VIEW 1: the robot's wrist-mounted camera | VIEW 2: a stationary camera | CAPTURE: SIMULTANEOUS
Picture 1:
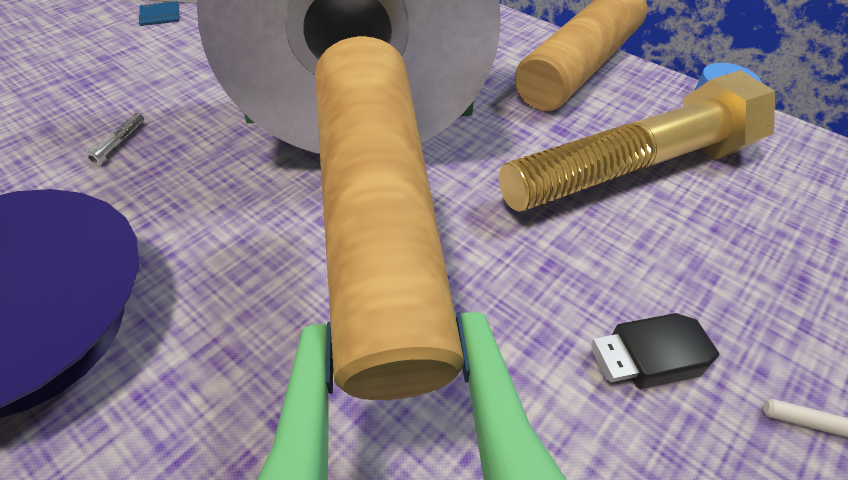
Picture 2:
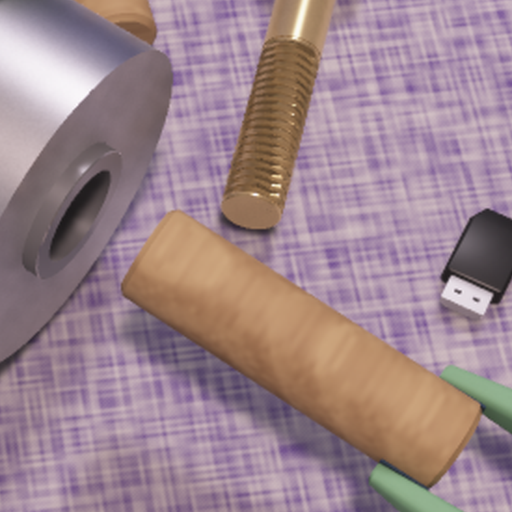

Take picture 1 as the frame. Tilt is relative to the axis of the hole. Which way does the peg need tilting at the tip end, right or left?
Right
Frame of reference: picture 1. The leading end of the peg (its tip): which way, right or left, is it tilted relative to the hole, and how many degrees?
Left, 4°
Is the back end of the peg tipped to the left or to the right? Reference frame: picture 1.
right
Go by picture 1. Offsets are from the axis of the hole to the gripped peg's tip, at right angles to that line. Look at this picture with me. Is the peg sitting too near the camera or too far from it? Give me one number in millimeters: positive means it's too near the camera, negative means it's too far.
-3.1 mm
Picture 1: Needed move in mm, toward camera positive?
3.1 mm
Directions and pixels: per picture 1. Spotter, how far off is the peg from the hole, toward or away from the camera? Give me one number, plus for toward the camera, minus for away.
-3.1 mm
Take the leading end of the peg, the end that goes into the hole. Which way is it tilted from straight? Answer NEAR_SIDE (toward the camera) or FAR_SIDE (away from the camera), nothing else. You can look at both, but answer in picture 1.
NEAR_SIDE
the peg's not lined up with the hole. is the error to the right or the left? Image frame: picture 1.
to the right
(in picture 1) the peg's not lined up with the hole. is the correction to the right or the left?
to the left
